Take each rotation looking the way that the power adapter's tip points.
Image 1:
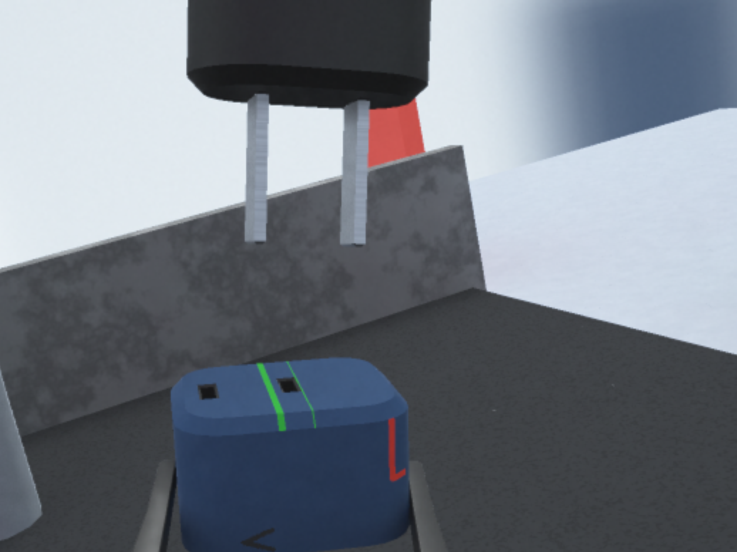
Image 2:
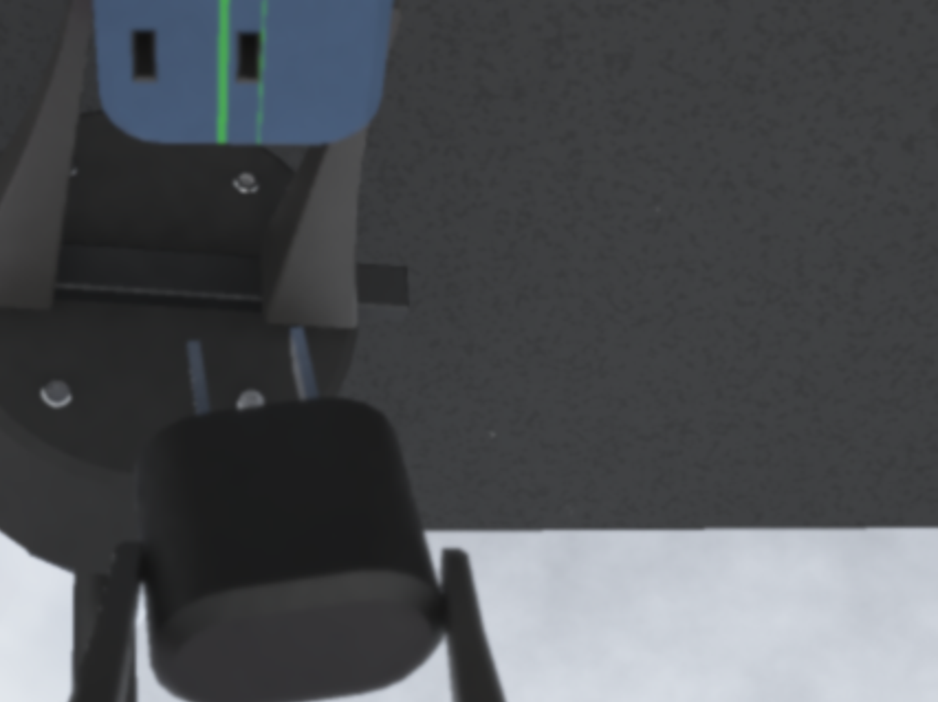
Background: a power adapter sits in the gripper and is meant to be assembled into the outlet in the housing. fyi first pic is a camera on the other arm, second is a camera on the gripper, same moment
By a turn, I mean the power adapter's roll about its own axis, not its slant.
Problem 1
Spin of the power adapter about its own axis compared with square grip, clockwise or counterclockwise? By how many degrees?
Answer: 4 deg counterclockwise
